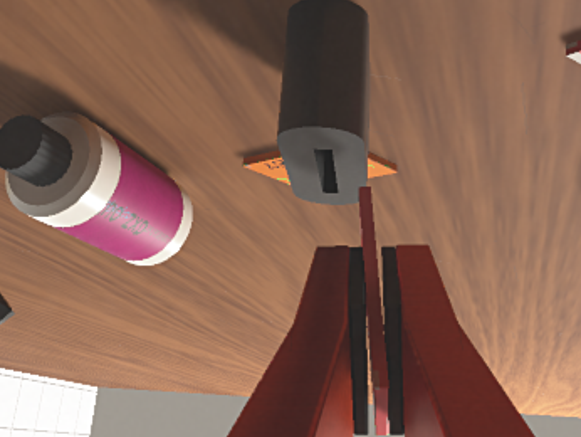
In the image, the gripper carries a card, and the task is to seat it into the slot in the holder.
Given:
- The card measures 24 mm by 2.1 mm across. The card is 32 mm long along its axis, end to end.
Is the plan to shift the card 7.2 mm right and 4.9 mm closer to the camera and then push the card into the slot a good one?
No. That move goes the wrong way. Swing the card's rear end 6 degrees left and 13 degrees farther from the camera, pivoting on its leading end. Shift the card 7.2 mm left and 4.9 mm closer to the camera. Then push it straight in.
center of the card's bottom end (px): [365, 220]
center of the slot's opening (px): [327, 172]
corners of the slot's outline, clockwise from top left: [313, 149], [332, 149], [338, 193], [322, 192]
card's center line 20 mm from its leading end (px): [375, 334]
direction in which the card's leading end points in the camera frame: [-0.03, -0.75, 0.66]
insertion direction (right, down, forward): [0.07, -0.88, 0.47]
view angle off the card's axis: 63 degrees
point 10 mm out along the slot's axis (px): [323, 229]
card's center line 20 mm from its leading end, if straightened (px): [361, 340]
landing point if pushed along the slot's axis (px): [366, 183]
